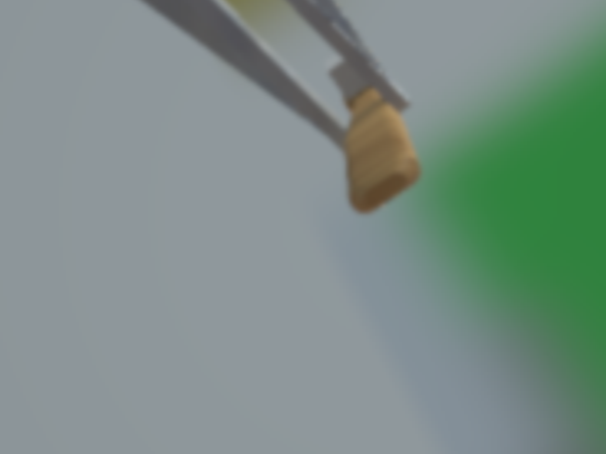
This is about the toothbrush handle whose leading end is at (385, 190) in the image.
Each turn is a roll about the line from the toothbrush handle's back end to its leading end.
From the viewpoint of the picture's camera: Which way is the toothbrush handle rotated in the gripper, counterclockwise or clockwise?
clockwise

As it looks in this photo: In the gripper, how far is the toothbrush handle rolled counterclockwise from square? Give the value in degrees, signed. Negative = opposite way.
-10

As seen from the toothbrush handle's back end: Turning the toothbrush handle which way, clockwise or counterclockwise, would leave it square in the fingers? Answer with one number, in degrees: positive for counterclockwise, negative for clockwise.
-10
